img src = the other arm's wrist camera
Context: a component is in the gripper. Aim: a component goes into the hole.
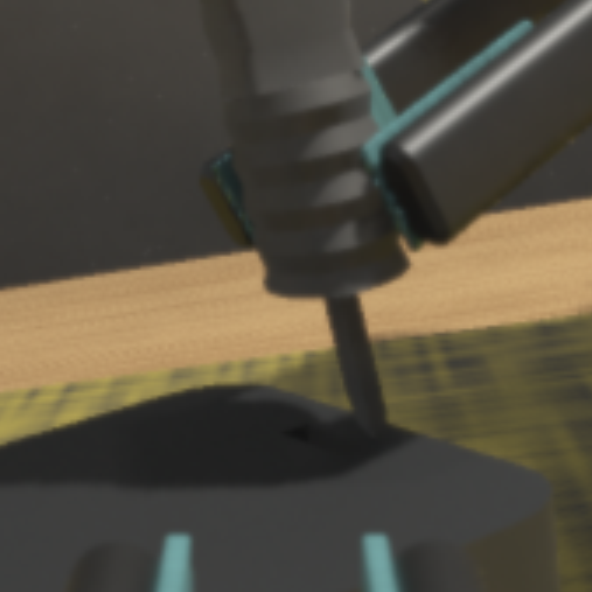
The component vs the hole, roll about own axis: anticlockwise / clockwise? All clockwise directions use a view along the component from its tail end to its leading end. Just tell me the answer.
clockwise

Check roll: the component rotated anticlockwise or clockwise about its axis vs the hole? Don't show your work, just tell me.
clockwise

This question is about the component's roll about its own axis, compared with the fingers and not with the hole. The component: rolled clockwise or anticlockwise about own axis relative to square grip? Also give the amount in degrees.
clockwise, 22.4°

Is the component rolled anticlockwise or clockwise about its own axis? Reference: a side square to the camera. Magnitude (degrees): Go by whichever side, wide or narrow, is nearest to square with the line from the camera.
anticlockwise, 9.4°

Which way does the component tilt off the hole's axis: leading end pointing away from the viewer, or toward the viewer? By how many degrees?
toward, 3.0°
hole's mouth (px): (324, 439)
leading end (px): (372, 429)
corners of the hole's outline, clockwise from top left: (279, 433), (306, 424), (372, 446), (344, 456)
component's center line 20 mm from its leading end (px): (324, 229)
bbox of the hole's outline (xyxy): [279, 424, 372, 456]
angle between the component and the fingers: 72.1°
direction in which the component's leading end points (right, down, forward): [0.24, 0.94, 0.26]
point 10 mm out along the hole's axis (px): (310, 342)

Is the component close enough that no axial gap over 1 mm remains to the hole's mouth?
yes
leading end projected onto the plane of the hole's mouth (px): (373, 436)
